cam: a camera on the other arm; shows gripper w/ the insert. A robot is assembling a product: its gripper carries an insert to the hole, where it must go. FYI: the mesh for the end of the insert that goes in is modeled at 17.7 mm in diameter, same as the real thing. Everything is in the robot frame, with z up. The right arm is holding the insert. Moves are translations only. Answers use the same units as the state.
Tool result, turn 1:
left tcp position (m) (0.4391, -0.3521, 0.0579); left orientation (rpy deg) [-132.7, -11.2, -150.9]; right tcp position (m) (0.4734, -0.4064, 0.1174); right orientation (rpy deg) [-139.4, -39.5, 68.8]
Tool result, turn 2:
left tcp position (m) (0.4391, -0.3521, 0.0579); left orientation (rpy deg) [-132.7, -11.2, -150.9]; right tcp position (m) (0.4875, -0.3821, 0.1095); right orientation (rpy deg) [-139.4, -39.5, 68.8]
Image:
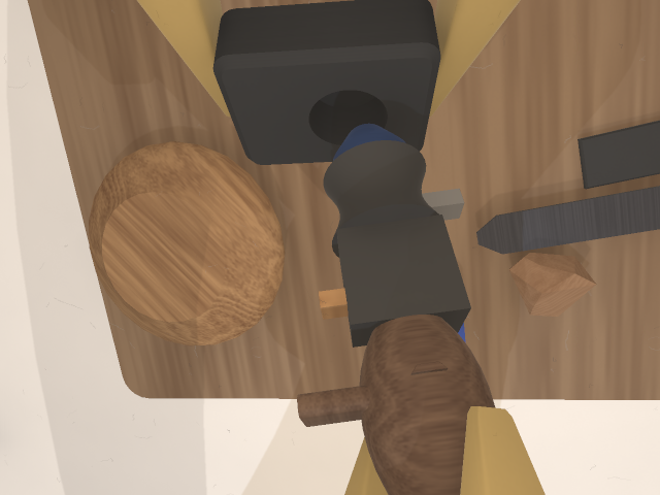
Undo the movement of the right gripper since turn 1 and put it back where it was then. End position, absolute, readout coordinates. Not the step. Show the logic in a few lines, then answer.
Now at (0.4875, -0.3821, 0.1095)
Move by (-0.0141, -0.0243, 0.0079)
x: 0.4875 - 0.0141 = 0.4734
y: -0.3821 - 0.0243 = -0.4064
z: 0.1095 + 0.0079 = 0.1174
=> (0.4734, -0.4064, 0.1174)
